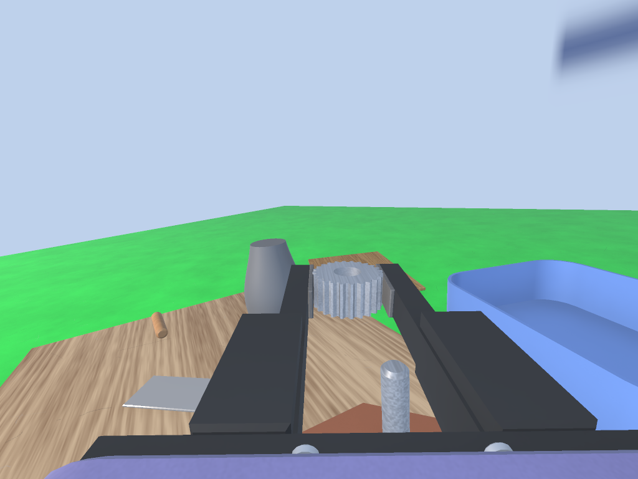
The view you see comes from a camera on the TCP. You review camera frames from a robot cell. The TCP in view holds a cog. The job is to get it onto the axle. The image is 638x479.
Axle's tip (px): (394, 366)
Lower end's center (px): (347, 302)
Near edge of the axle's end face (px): (395, 372)
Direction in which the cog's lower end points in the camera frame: [0.02, 0.97, 0.23]
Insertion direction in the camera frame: [0.08, 0.97, 0.23]
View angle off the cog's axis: 64.4°
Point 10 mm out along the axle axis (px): (394, 347)
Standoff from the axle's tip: 24.4 mm
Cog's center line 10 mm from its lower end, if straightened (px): (346, 284)
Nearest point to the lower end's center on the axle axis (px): (393, 318)
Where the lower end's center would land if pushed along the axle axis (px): (349, 343)
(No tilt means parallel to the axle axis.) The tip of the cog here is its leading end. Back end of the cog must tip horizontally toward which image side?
Left
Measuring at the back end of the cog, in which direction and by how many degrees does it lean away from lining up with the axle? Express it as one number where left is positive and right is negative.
-3.5°
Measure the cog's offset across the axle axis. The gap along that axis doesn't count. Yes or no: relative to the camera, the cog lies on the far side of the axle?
Yes
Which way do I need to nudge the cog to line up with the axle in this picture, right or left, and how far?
Right, 21.7 mm
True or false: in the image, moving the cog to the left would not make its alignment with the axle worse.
False
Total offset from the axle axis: 27.4 mm
